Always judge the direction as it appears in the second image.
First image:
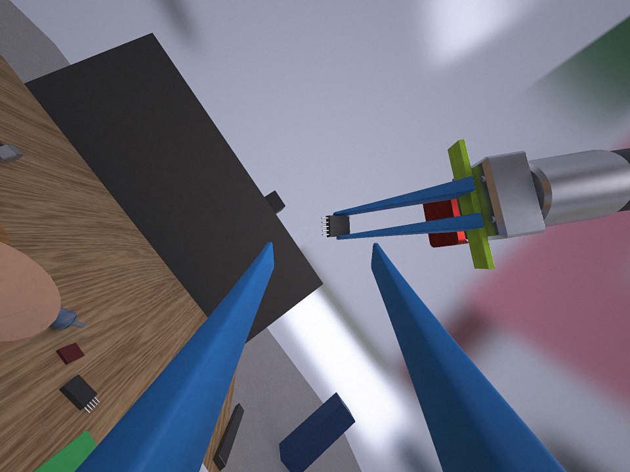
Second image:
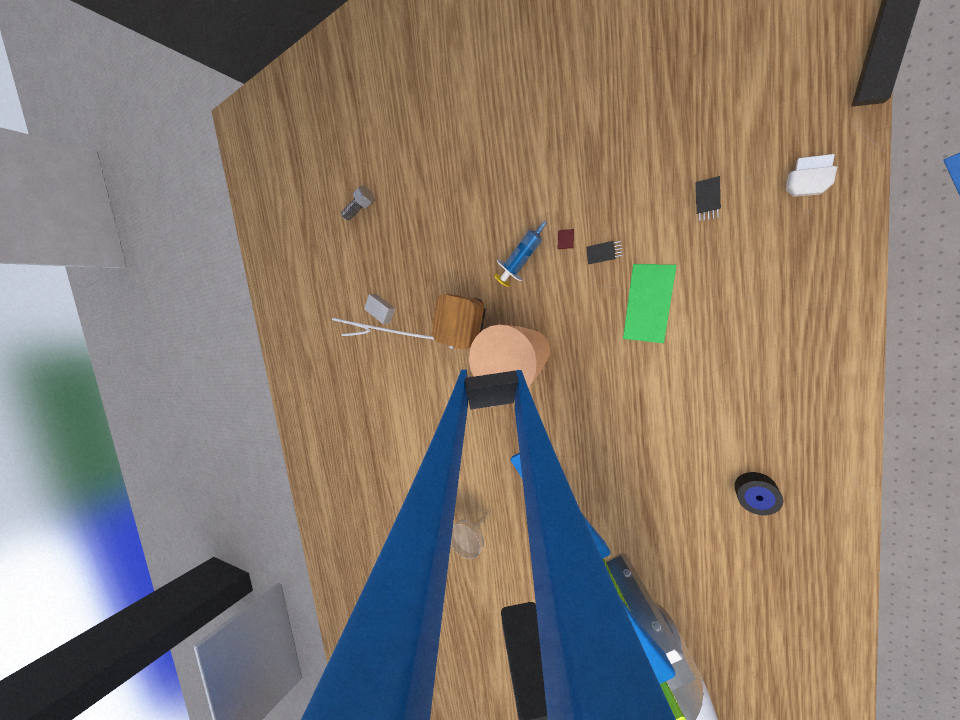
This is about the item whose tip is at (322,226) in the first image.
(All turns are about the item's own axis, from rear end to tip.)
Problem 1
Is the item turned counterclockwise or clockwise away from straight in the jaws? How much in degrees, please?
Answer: 9.5 degrees counterclockwise
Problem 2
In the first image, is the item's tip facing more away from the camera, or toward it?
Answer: Toward
